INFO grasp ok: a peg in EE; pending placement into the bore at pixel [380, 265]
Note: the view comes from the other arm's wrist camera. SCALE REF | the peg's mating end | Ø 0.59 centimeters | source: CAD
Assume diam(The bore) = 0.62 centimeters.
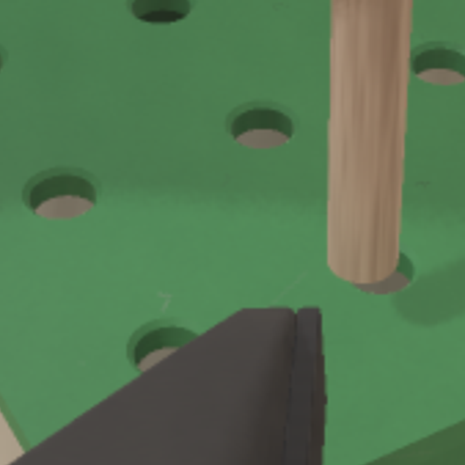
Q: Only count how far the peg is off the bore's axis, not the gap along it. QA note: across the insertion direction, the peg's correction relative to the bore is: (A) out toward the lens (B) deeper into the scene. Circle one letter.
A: B
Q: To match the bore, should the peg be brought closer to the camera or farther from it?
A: Farther
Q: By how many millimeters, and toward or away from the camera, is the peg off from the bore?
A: 8.1 mm toward the camera.
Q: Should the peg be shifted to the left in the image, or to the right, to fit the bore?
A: It should be shifted to the right.
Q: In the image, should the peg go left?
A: No
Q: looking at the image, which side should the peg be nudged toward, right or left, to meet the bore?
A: right
